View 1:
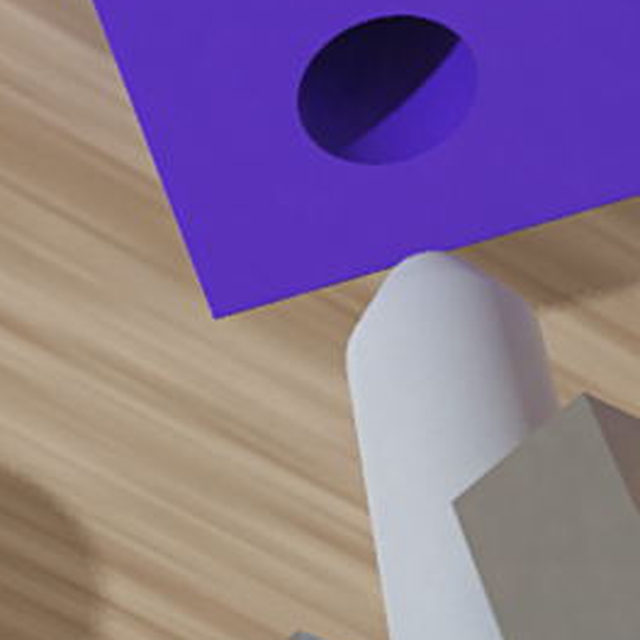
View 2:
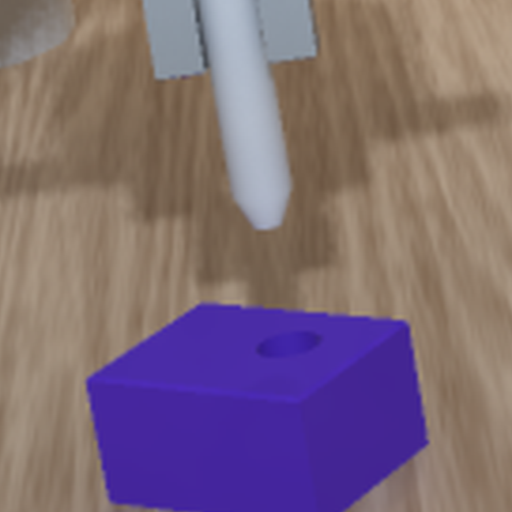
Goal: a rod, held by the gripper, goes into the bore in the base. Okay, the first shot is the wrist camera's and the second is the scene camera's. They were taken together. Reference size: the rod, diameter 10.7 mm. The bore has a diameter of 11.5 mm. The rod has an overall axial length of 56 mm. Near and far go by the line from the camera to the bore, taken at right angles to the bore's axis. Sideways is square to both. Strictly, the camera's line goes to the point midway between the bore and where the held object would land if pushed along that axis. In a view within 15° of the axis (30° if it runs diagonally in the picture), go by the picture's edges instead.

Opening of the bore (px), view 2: (288, 344)
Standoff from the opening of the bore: 23 mm
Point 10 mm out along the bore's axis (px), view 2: (279, 291)
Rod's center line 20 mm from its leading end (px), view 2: (248, 116)
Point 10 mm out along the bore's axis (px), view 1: (403, 172)
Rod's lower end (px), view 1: (429, 288)
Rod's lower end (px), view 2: (267, 224)
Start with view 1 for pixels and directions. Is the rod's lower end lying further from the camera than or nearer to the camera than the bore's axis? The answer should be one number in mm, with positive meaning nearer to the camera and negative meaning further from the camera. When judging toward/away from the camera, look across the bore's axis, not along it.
0
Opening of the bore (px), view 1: (386, 91)
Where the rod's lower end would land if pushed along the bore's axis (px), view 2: (288, 344)
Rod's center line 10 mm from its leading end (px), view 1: (450, 388)
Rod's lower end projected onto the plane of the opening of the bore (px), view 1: (388, 92)
